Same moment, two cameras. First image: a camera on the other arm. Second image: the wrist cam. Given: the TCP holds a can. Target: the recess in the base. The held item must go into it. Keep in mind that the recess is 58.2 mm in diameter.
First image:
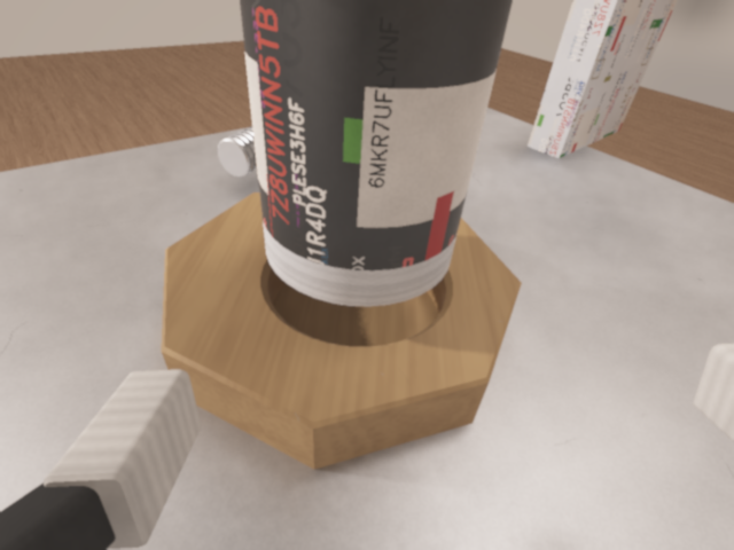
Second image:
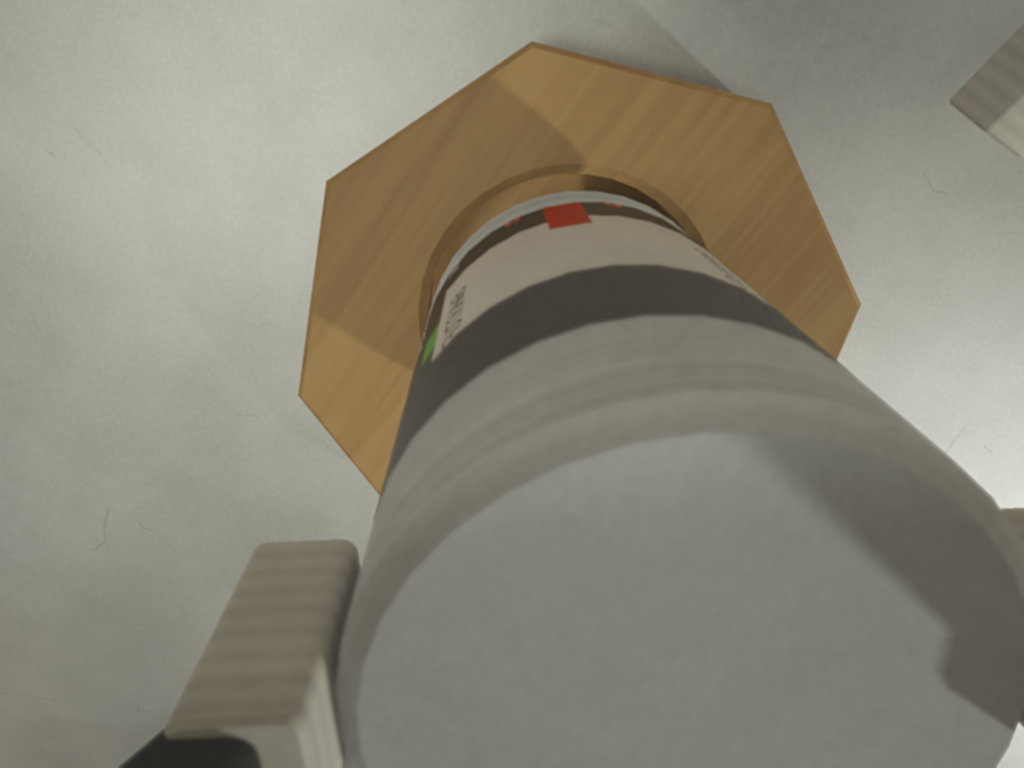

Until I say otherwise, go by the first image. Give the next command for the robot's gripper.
It's lined up and straight, so push it straight in.
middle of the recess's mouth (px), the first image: [358, 274]
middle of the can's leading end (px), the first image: [359, 248]
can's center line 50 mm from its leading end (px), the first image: [370, 77]
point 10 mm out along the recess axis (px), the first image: [359, 249]
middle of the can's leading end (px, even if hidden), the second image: [574, 337]
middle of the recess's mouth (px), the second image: [568, 319]
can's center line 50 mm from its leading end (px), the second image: [612, 464]
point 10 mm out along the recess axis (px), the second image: [573, 335]
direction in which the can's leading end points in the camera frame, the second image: [-0.02, -0.39, 0.92]
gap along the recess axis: 10 mm
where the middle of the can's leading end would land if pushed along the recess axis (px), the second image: [569, 320]
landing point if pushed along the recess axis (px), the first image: [357, 274]
